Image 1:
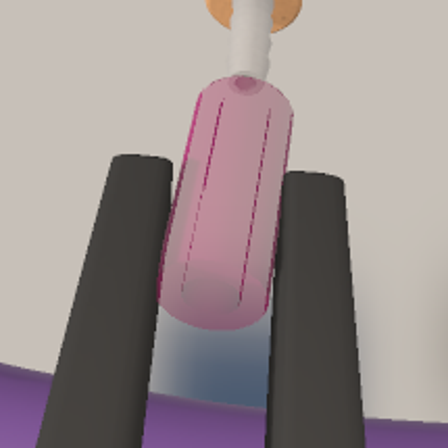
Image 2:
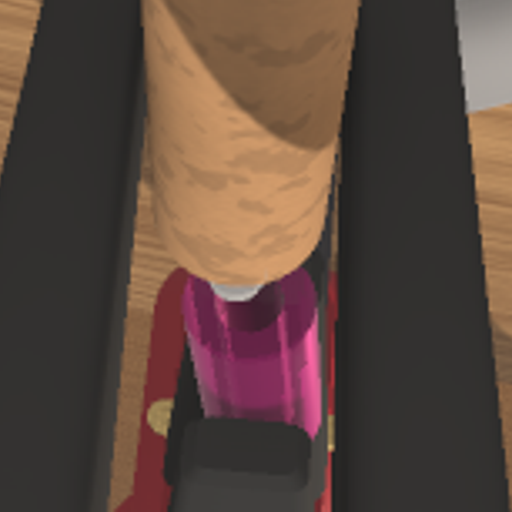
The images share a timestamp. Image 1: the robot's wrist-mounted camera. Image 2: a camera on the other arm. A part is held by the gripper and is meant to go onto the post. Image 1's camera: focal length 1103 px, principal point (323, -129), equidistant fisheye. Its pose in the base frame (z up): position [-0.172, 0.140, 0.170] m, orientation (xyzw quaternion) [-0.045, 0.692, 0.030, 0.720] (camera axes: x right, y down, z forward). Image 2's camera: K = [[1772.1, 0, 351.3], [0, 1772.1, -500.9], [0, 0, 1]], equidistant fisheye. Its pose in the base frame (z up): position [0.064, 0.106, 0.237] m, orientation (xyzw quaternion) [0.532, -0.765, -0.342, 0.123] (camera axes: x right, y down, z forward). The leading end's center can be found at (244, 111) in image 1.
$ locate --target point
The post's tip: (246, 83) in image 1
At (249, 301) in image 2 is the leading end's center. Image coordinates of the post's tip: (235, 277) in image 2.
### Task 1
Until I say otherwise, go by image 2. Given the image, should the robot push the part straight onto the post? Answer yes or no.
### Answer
No. Tilt the part's back end 4° left and 4° farther from the camera, pivoting on its leading end. Shift the part 1.2 mm left. Then guide it straight on.
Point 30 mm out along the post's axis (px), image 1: (227, 299)
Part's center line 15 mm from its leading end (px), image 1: (226, 209)
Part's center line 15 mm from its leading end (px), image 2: (257, 366)
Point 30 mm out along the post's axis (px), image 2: (230, 385)
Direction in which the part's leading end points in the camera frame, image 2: [0.00, -0.76, -0.65]
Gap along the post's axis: 5.6 mm
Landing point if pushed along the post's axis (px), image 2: (250, 277)
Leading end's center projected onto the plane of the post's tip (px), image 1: (247, 76)
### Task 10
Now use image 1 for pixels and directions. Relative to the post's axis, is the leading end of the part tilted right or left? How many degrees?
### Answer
4° right
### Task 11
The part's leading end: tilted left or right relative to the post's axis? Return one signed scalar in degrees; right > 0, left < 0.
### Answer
4
